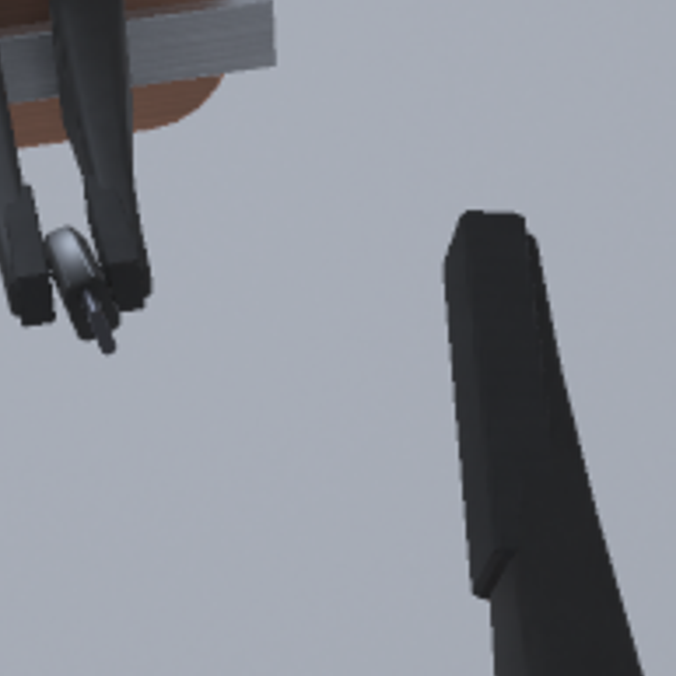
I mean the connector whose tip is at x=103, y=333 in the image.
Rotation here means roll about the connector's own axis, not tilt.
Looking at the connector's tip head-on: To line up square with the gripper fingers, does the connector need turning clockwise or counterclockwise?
clockwise
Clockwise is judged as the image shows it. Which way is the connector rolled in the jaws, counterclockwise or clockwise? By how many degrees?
counterclockwise, 13 degrees
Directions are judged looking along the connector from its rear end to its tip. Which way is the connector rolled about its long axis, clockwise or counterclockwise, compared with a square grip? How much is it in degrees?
clockwise, 13 degrees
